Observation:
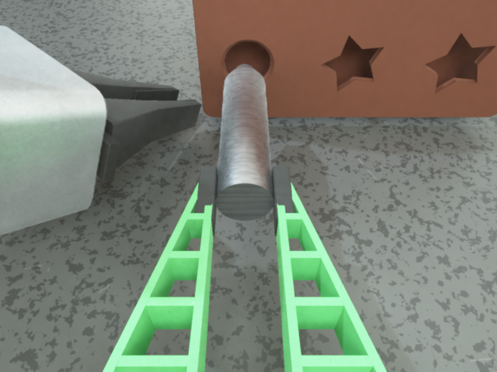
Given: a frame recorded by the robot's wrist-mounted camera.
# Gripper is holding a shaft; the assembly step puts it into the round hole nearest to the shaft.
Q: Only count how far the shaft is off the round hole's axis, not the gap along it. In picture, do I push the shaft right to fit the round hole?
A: Yes
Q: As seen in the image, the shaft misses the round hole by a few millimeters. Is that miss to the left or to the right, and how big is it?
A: To the left, 1.8 mm
